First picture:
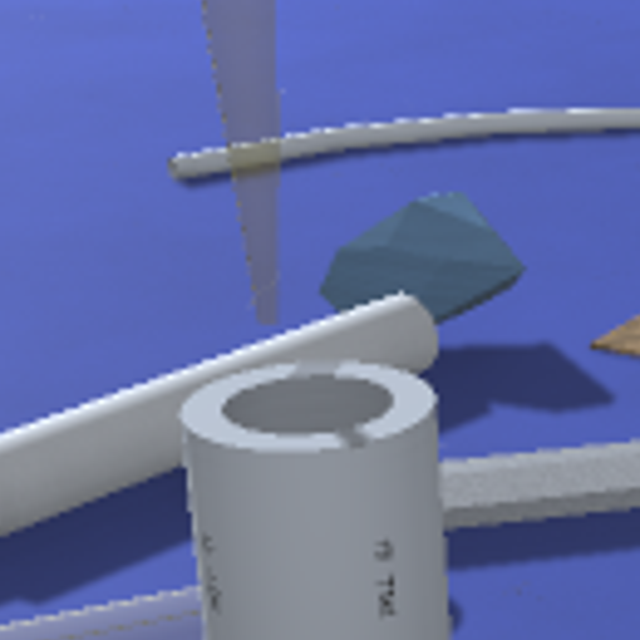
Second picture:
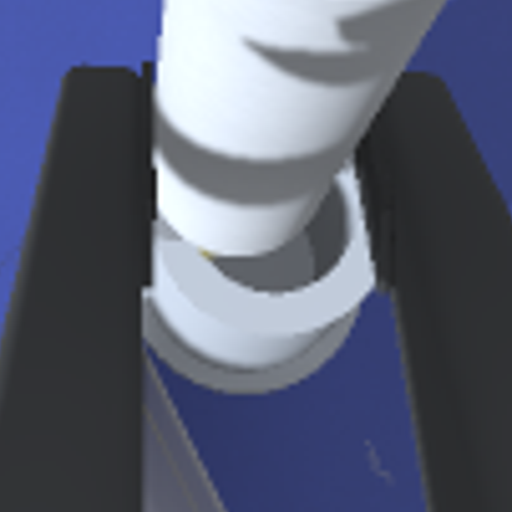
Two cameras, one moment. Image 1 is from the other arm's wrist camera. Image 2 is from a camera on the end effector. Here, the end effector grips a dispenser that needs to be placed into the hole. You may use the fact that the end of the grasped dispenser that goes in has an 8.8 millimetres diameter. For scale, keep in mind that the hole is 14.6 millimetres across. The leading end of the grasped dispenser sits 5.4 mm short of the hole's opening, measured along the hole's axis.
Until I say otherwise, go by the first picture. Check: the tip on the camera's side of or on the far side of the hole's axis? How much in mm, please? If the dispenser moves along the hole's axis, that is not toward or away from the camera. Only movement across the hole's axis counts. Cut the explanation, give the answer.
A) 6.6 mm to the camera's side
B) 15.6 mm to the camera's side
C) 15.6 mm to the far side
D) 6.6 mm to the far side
D

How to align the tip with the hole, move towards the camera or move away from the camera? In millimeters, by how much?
Towards, 6.6 mm

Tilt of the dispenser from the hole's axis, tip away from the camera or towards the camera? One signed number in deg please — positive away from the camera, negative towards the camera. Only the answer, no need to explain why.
0

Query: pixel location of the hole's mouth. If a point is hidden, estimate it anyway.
[309, 404]

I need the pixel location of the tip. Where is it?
[268, 322]

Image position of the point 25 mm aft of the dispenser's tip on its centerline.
[242, 36]

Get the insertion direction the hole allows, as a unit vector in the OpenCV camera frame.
[-0.01, 0.91, 0.41]

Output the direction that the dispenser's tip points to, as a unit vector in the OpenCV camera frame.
[-0.01, 0.91, 0.41]

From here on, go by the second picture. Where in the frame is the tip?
[208, 248]

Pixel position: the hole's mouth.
[273, 207]

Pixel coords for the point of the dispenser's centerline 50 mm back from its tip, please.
[240, 156]

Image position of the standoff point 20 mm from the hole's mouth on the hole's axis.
[290, 173]

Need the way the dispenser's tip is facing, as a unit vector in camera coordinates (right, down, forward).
[-0.01, 0.32, 0.95]

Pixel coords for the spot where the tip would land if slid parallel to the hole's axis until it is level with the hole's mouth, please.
[206, 255]

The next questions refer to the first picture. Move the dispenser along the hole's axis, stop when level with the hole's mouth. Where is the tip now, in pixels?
[273, 380]

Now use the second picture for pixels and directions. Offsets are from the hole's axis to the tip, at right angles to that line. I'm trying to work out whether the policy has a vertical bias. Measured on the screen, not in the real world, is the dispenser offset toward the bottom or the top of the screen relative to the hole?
Bottom

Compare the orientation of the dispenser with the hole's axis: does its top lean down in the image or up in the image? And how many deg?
0°
